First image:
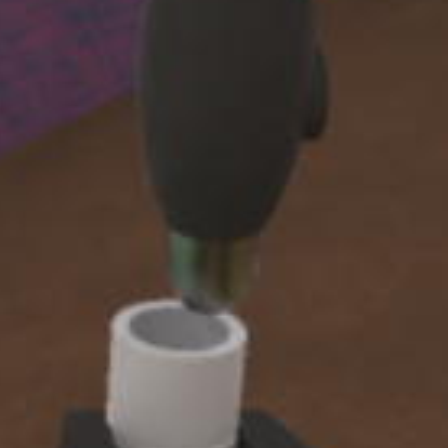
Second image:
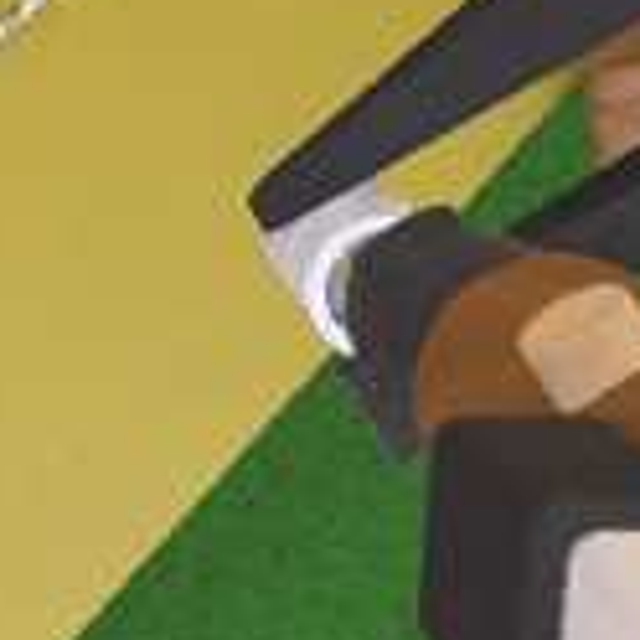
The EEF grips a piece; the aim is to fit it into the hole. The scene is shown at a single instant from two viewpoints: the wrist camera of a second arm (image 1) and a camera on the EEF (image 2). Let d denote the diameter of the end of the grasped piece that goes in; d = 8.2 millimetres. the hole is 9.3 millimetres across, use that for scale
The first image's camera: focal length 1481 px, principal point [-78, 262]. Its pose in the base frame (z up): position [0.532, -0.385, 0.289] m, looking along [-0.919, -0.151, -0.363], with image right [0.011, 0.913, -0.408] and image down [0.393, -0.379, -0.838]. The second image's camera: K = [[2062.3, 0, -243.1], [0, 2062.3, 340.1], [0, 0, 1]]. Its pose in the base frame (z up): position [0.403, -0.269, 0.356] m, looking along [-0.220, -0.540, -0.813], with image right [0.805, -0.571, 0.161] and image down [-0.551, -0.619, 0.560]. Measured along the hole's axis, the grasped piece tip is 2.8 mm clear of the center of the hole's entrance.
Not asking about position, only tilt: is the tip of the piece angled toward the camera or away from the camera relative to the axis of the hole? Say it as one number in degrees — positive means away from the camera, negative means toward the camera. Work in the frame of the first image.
+6.1
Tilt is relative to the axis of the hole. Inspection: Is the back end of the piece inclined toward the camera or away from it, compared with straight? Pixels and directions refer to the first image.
The back end is inclined 6.1° toward the camera.
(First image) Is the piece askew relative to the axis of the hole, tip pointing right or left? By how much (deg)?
right, 0.9°
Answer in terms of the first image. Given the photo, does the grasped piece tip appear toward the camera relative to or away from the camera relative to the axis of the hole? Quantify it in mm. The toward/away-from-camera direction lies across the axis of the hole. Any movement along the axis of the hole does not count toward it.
away, 0.5 mm
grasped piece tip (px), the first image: [208, 300]
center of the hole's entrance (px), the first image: [178, 328]
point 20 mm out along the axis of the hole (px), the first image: [194, 119]
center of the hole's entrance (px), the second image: [383, 289]
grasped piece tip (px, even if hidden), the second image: [373, 272]
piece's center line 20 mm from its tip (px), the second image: [460, 328]
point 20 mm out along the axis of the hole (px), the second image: [440, 354]
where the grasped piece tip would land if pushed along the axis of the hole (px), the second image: [366, 264]
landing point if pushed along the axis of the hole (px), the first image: [206, 328]
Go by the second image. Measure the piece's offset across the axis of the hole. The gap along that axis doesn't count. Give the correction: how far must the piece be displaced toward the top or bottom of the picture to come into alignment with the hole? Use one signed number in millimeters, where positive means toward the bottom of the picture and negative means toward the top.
+2.0 mm
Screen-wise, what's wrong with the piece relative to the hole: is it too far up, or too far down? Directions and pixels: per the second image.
It's too far up on the screen.
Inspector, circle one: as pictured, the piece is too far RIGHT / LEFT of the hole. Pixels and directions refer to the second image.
Left
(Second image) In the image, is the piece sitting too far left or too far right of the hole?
Left
